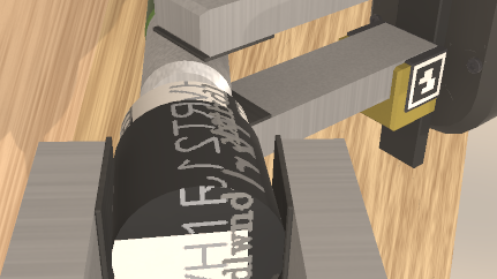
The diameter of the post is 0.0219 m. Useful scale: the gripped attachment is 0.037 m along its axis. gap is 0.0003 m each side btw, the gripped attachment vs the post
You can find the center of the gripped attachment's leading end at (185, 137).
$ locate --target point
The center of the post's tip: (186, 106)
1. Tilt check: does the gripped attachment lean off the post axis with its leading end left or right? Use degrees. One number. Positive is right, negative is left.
-4.0
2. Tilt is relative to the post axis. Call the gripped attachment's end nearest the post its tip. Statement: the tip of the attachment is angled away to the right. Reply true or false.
false
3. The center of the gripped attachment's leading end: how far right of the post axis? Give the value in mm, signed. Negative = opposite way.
0
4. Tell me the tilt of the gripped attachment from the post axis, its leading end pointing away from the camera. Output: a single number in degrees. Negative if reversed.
1.3
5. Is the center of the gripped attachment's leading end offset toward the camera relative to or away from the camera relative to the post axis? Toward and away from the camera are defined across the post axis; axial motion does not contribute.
Toward
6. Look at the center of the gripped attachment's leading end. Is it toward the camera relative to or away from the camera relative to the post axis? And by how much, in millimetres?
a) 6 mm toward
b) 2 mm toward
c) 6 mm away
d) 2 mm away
a
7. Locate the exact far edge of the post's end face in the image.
(186, 138)
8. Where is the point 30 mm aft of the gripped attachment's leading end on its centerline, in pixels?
(197, 229)
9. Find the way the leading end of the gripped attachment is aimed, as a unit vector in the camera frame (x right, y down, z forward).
[-0.15, -0.56, 0.82]
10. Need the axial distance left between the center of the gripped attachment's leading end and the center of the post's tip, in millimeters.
23 mm
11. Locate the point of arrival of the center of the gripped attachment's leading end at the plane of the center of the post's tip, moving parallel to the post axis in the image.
(185, 83)
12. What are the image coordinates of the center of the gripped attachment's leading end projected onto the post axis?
(186, 162)
